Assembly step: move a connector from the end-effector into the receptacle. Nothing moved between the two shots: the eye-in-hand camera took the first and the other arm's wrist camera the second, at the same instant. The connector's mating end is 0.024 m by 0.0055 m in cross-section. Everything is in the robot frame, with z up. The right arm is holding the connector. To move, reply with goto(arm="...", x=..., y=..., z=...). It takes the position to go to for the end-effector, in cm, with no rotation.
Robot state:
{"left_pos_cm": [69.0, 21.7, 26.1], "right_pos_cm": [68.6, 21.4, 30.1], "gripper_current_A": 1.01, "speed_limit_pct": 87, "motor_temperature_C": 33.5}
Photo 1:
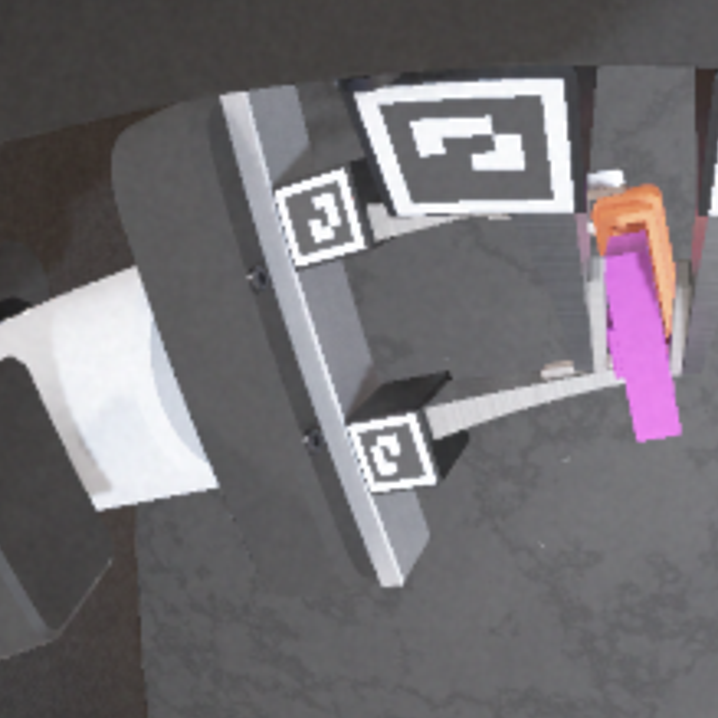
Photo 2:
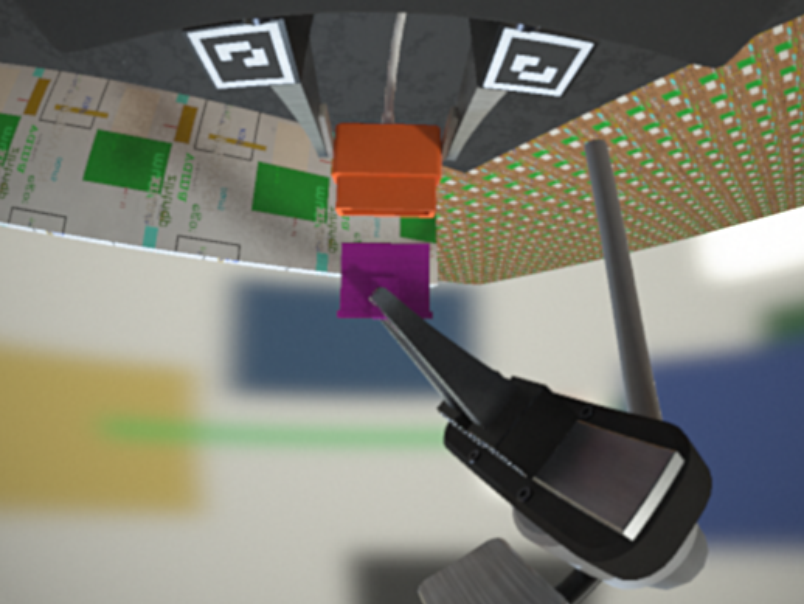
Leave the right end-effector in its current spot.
goto(arm="right", x=68.6, y=21.4, z=30.1)
